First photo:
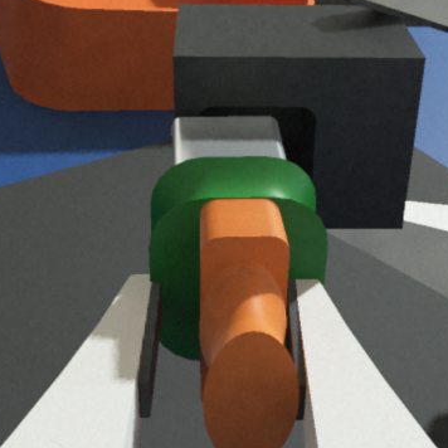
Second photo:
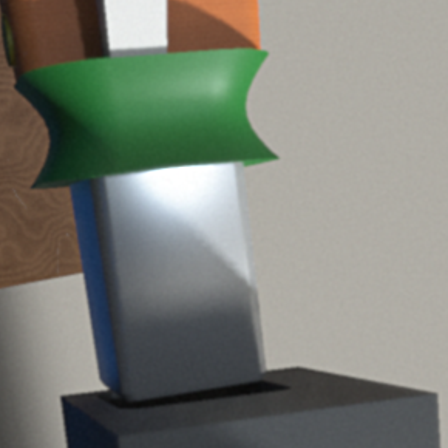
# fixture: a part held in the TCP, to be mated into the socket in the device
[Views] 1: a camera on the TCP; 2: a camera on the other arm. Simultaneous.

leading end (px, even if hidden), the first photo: (224, 161)
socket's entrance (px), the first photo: (255, 160)
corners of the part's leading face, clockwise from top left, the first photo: (174, 117), (274, 116), (270, 202), (176, 203)
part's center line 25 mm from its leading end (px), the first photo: (232, 238)
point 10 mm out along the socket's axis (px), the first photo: (258, 187)
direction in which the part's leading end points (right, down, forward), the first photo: [-0.05, -0.55, 0.84]
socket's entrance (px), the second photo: (190, 391)
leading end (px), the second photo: (180, 381)
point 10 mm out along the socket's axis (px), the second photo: (181, 308)
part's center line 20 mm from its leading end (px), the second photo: (158, 218)
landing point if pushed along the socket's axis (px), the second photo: (181, 387)
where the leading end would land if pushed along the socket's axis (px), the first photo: (224, 159)

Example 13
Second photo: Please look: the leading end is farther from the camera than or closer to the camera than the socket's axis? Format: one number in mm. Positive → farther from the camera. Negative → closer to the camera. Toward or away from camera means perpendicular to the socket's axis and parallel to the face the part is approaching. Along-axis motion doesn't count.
5.5

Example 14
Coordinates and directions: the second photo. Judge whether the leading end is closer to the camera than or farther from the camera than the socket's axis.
farther

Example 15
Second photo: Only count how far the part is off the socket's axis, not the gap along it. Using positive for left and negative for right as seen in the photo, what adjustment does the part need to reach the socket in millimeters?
-1.1 mm

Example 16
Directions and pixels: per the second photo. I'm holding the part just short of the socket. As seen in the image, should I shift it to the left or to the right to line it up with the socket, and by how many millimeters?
To the right, 1.1 mm

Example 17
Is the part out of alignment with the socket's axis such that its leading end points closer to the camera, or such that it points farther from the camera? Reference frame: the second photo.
farther
